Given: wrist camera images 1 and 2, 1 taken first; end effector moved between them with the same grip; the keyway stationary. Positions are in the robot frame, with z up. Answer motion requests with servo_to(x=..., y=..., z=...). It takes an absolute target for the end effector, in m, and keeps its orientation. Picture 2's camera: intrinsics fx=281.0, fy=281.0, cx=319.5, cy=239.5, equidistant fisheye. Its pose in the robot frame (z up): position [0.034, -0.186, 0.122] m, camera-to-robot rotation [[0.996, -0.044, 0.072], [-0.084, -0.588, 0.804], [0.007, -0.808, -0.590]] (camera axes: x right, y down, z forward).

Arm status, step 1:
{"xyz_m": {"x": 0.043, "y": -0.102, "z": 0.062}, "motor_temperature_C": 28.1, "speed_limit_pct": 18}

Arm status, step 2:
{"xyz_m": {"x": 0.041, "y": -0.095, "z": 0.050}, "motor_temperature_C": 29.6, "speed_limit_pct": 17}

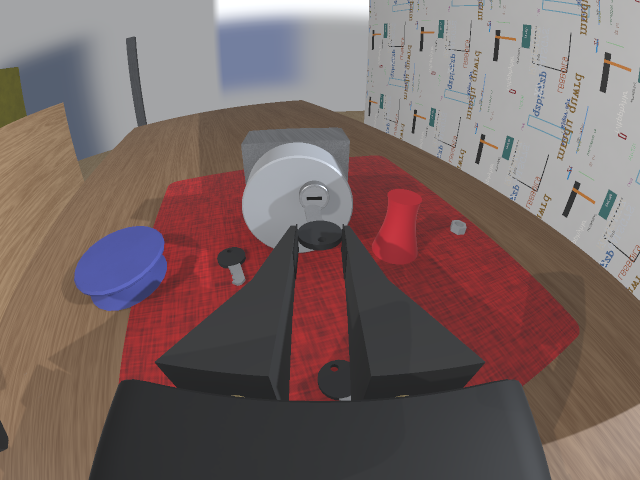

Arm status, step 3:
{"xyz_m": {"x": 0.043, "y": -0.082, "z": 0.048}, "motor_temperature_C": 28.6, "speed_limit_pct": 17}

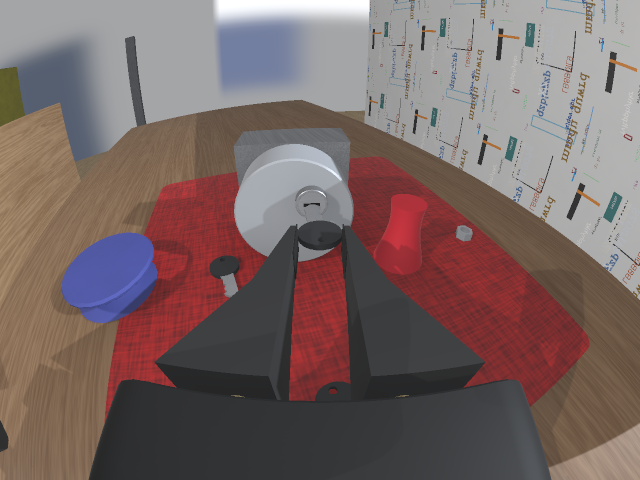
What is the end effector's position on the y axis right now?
-0.082 m
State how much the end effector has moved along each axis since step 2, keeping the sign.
{"x": 0.002, "y": 0.013, "z": -0.002}
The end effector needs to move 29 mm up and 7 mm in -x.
servo_to(x=0.036, y=-0.082, z=0.077)
